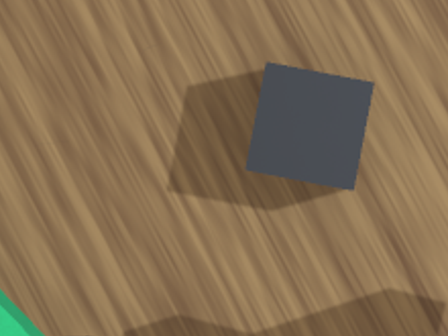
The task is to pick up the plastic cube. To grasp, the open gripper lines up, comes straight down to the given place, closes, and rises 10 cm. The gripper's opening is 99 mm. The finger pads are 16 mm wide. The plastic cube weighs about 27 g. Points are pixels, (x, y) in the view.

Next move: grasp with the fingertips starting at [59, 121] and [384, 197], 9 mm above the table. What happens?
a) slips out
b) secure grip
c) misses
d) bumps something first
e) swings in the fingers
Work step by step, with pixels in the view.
Way in: clear.
The fingers overlap it by 23 mm from their tips.
They meet a corner or a slope.
That's too steep for friction to hold.
Answer: a
